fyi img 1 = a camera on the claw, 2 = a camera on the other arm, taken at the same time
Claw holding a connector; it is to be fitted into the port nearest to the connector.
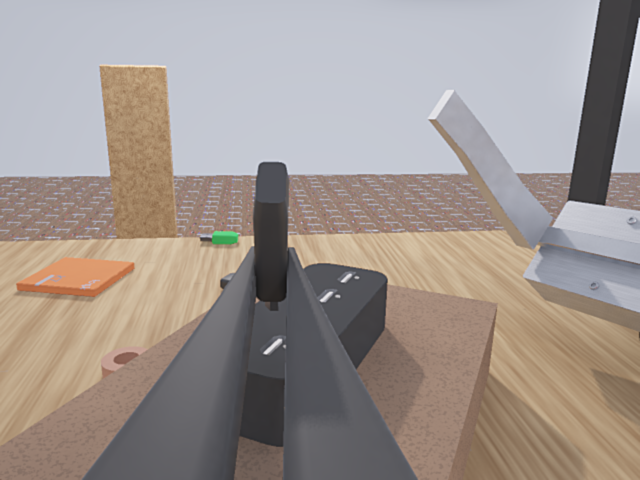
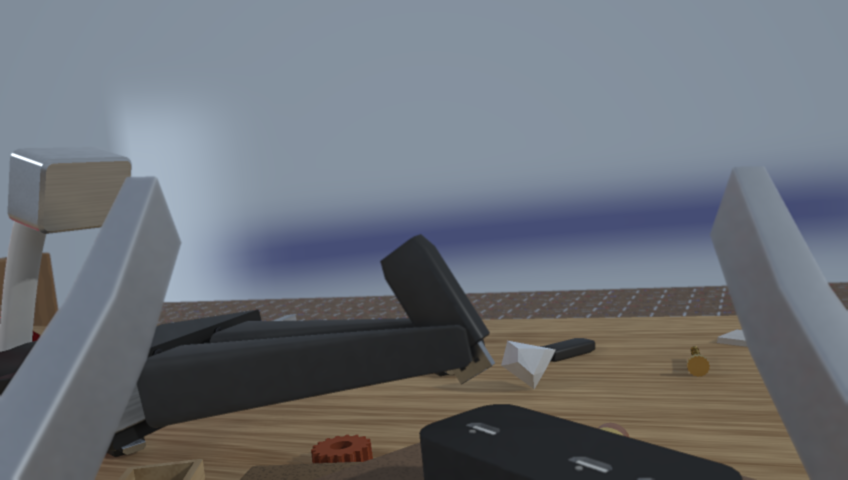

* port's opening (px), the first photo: (272, 344)
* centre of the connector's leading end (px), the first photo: (272, 294)
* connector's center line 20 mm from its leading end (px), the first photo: (272, 255)
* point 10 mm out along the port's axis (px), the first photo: (272, 318)
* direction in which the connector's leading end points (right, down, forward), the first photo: [-0.06, 0.68, 0.73]
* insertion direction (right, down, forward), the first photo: [-0.02, 0.95, 0.30]
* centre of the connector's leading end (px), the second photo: (479, 373)
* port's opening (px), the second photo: (484, 427)
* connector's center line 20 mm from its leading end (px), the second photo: (447, 322)
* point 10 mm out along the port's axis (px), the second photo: (481, 398)
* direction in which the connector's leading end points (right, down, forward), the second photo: [0.53, 0.84, -0.12]
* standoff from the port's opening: 19 mm
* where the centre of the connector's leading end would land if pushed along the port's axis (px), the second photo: (484, 427)
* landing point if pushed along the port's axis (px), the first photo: (272, 344)
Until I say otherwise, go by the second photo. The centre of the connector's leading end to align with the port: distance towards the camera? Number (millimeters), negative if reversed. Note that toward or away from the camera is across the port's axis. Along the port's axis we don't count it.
0
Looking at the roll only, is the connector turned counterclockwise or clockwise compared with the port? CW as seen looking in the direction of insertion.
counterclockwise
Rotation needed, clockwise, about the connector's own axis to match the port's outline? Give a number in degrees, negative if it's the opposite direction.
26.1
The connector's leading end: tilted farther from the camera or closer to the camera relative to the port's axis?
closer
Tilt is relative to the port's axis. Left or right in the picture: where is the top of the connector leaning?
Left
